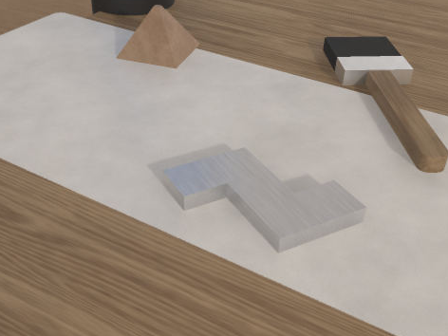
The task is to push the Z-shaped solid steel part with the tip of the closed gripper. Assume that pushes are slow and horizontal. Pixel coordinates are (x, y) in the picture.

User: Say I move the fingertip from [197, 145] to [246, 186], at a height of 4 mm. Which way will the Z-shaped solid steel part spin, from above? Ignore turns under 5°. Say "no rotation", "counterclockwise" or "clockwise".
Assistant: no rotation
